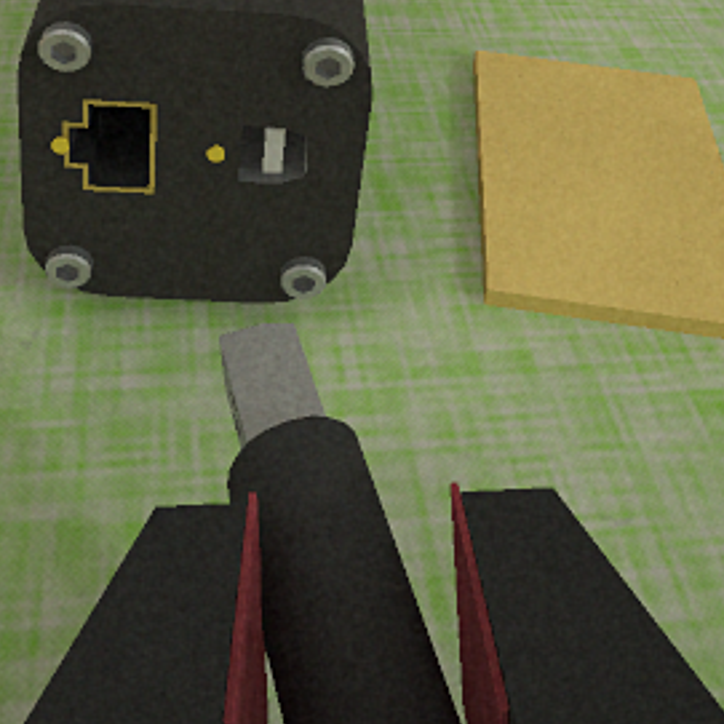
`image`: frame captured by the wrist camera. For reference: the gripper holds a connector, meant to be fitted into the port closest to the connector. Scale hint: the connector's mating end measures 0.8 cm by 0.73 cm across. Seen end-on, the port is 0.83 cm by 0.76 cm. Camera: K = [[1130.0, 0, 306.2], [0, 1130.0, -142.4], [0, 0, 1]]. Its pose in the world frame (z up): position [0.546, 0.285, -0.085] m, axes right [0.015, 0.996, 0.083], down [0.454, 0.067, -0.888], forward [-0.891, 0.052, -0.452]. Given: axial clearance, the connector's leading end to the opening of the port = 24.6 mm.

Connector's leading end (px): (258, 351)
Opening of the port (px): (273, 155)
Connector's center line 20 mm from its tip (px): (319, 553)
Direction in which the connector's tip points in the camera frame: [-0.28, -0.45, 0.85]
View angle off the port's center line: 41.8°
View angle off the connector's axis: 52.7°
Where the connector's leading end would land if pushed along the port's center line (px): (263, 172)
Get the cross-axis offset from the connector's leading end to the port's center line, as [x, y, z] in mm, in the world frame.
[0.0, 1.0, 2.6]
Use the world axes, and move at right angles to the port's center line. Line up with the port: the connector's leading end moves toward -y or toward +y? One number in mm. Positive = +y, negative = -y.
1.0
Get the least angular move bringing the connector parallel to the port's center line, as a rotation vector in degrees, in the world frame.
[0, 0, -16]
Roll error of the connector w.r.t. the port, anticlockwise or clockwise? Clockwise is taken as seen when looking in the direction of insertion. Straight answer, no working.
Anticlockwise
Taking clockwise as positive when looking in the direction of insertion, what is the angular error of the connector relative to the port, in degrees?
-7.9°
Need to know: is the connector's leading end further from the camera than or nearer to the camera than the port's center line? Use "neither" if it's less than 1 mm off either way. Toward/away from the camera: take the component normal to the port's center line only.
Further
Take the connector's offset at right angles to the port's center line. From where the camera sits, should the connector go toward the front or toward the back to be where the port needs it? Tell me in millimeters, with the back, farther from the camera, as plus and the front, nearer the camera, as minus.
-2.5 mm
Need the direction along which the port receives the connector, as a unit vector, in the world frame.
[-1.00, 0.00, 0.00]
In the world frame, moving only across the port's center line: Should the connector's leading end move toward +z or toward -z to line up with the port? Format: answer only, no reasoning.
+z
